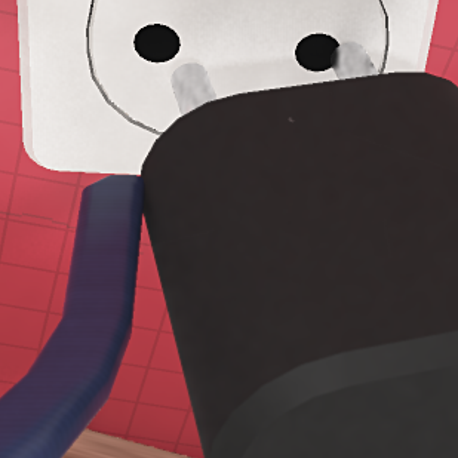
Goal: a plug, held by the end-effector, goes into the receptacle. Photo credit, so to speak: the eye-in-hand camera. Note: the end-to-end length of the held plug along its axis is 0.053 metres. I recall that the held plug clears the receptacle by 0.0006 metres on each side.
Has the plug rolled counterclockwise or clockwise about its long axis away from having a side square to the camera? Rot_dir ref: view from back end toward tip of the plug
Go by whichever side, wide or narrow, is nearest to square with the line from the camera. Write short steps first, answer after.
Across its tip, its midline runs from (170, 78) to (363, 53)
Square to the camera, that would run from (178, 106) to (359, 24)
So it's rolled about 21° clockwise
Answer: clockwise

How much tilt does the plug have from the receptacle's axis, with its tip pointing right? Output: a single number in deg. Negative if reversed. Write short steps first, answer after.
Tip at (268, 65)
50 mm back along its center line: (423, 408)
If it were straight, that would be at (285, 420)
The difference has a component of 139.8 px right
At about 12.37 px/mm, that's 139.8 / 12.37 = 11.3 mm
Its back end leans asin(11.3 / 50) = 13° that way, so its tip points left
Answer: -13

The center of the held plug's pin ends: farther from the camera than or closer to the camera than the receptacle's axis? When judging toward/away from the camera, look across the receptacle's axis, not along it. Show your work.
Tip at (268, 65), receptacle at (237, 48)
Gap along the axis ≈ 2.7 mm
Pushed straight in, it lands at (268, 52)
Its miss has a component of 5.4 px farther from the camera
Scale that way ≈ 7.04 px/mm
Offset = 5.4 / 7.04 = 0.8 mm
Answer: farther

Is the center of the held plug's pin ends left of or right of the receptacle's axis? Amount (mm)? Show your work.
Tip at (268, 65), receptacle at (237, 48)
Gap along the axis ≈ 2.7 mm
Pushed straight in, it lands at (268, 52)
Its miss has a component of 30.2 px right
Scale that way ≈ 8.48 px/mm
Offset = 30.2 / 8.48 = 3.6 mm
Answer: 3.6 mm right

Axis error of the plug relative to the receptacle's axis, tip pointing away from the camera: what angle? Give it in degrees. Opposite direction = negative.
-1

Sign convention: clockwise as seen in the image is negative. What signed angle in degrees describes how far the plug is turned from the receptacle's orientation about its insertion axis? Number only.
4

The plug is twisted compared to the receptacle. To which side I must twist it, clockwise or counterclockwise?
Clockwise
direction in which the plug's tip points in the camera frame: [-0.25, -0.55, 0.80]
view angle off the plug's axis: 38°
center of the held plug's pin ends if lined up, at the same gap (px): (238, 61)
